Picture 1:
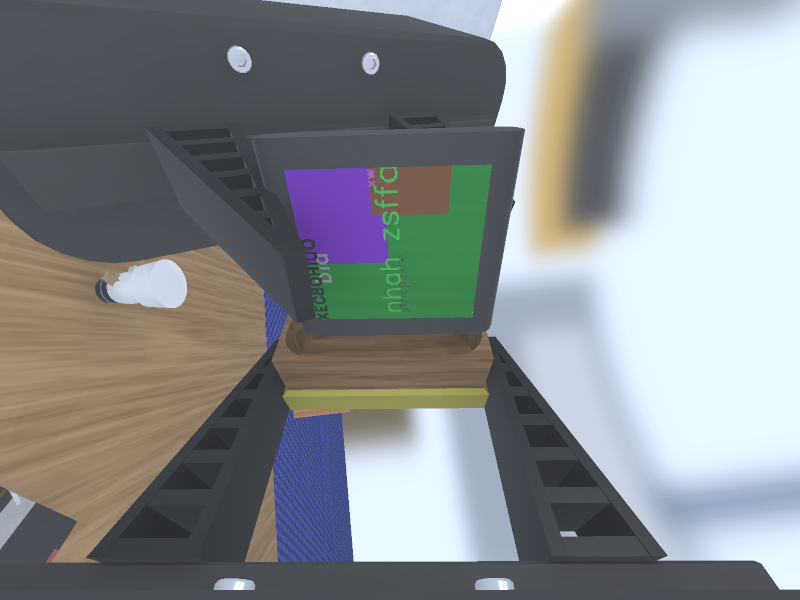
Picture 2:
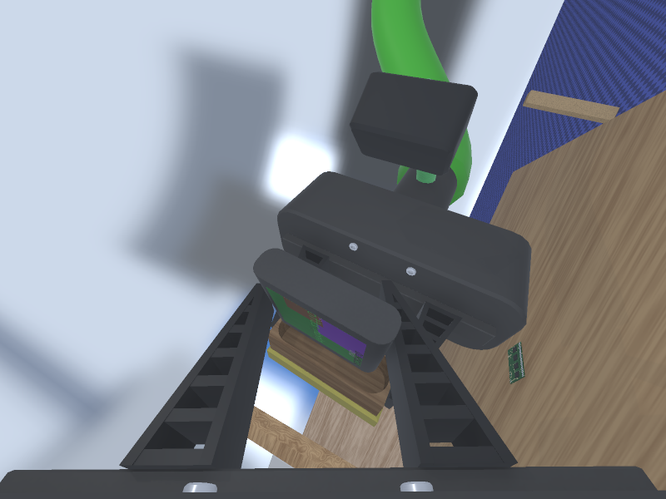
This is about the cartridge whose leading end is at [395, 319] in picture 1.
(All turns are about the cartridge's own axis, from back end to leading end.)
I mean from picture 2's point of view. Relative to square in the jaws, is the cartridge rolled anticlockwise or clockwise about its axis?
clockwise
